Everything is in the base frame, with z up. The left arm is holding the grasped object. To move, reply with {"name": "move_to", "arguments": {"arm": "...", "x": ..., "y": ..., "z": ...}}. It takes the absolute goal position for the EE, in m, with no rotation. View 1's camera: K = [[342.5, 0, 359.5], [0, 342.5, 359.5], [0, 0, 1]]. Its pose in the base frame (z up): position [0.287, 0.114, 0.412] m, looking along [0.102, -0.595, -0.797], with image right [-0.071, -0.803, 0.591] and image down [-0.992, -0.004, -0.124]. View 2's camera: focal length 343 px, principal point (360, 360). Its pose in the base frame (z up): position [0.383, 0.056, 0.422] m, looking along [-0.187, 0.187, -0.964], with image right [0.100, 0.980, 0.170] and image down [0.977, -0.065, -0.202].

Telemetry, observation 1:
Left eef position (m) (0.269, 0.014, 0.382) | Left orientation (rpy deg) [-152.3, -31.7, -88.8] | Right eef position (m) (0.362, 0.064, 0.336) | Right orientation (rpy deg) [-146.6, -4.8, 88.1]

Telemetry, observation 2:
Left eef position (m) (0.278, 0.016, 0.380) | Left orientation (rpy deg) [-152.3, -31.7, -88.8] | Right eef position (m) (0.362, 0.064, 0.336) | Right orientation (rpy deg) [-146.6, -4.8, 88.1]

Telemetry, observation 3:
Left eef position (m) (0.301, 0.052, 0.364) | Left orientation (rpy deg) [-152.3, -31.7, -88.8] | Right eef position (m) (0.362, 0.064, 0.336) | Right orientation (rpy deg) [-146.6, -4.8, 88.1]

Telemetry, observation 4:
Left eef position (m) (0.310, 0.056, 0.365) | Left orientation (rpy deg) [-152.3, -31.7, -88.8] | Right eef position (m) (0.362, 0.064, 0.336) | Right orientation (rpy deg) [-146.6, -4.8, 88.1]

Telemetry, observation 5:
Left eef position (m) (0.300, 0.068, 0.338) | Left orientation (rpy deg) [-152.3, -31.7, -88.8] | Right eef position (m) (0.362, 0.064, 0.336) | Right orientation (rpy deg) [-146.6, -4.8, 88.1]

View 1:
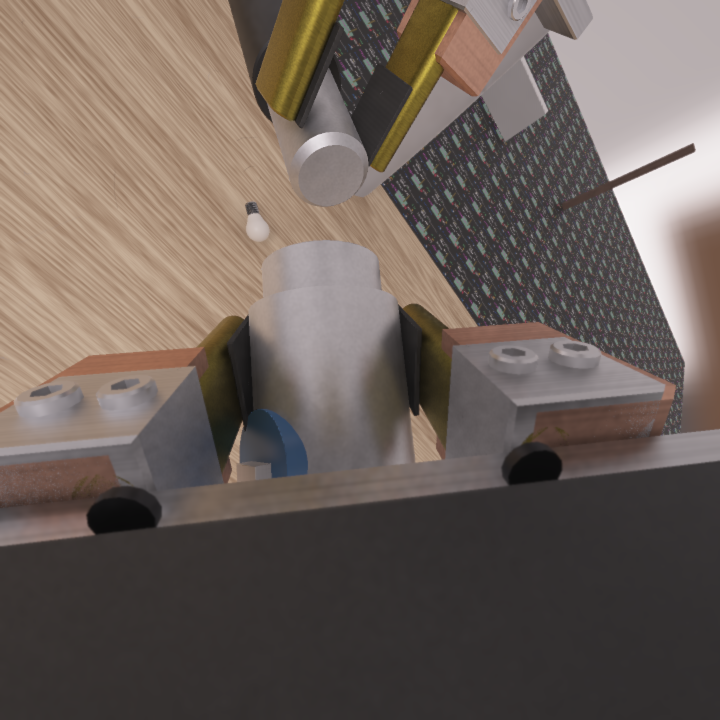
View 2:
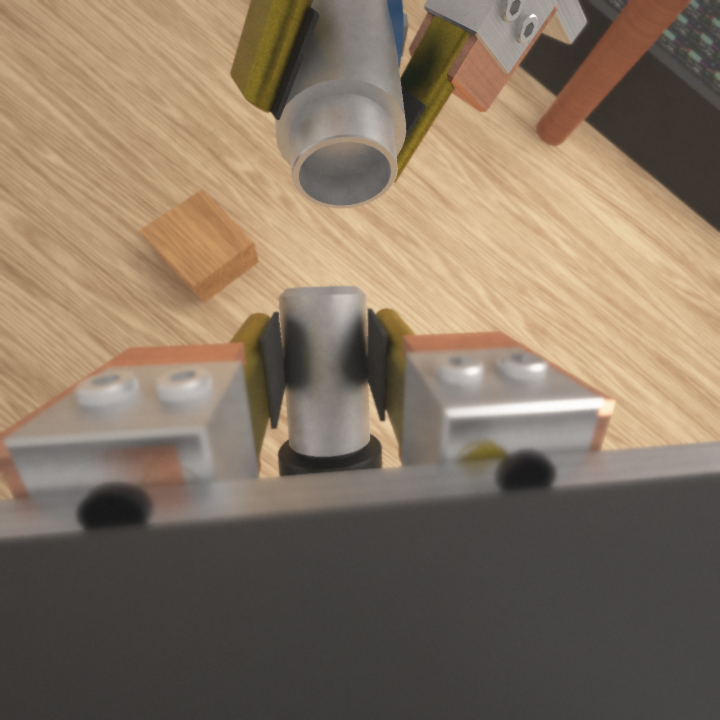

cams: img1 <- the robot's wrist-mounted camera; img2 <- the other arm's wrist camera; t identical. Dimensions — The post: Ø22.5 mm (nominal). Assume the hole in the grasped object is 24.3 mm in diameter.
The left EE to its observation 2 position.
{"name": "move_to", "arguments": {"arm": "left", "x": 0.278, "y": 0.016, "z": 0.380}}

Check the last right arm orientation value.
[-146.6, -4.8, 88.1]

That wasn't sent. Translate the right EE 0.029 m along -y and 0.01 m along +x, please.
{"name": "move_to", "arguments": {"arm": "right", "x": 0.372, "y": 0.035, "z": 0.336}}
